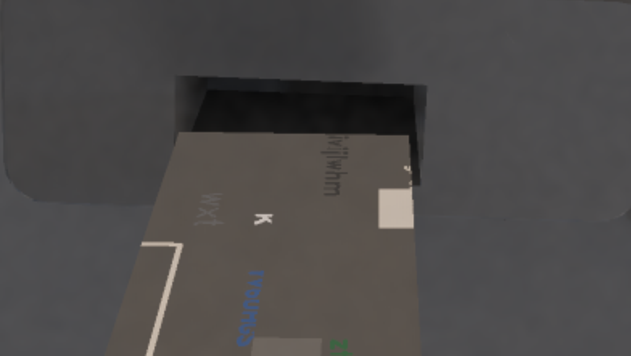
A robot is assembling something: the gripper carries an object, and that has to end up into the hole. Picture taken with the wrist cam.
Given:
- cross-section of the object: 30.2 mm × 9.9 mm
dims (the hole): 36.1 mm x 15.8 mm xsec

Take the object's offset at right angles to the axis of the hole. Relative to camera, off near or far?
Near
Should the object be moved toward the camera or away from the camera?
away from the camera
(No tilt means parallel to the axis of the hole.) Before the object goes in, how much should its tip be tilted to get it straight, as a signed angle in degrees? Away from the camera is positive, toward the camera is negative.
+5.0°
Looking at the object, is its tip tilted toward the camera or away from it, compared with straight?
toward
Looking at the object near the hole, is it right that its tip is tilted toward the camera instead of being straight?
Yes
